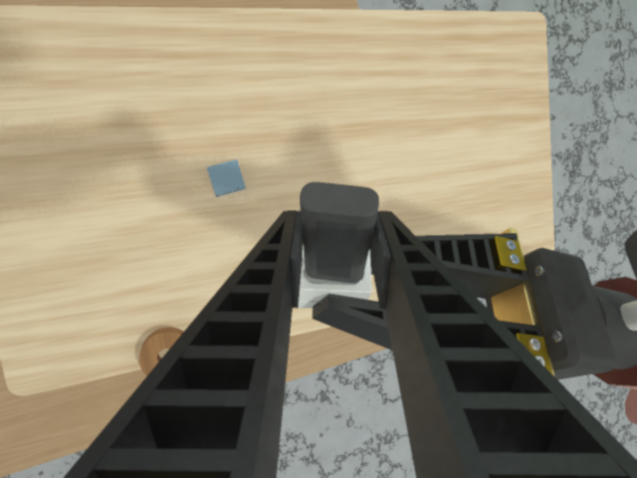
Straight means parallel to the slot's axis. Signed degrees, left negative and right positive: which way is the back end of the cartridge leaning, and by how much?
-5°

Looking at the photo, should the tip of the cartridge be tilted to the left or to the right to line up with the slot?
To the left.

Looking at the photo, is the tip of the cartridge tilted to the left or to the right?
To the right.

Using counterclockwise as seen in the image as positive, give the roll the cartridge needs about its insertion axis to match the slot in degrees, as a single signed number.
7

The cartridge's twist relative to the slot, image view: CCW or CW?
CW

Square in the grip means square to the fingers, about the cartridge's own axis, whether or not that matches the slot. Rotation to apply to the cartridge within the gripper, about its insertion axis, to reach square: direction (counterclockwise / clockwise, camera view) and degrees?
counterclockwise, 7°

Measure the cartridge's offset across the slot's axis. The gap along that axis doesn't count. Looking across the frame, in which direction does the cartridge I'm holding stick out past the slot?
To the right.

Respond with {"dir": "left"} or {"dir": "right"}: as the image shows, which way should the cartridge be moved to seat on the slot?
{"dir": "left"}

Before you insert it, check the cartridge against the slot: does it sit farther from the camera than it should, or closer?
Closer

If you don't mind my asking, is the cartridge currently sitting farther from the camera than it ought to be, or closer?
closer

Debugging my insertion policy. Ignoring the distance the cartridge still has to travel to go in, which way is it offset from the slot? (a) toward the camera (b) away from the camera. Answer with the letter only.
a
